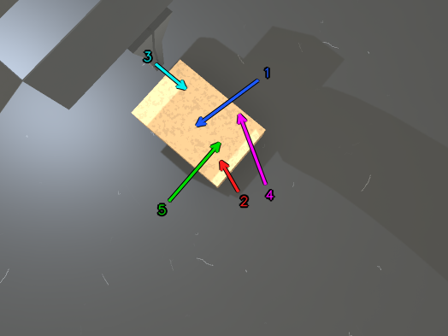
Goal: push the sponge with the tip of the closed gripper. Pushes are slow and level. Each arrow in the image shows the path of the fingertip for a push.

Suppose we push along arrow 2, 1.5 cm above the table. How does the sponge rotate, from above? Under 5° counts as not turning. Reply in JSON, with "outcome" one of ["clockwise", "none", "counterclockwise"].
{"outcome": "none"}
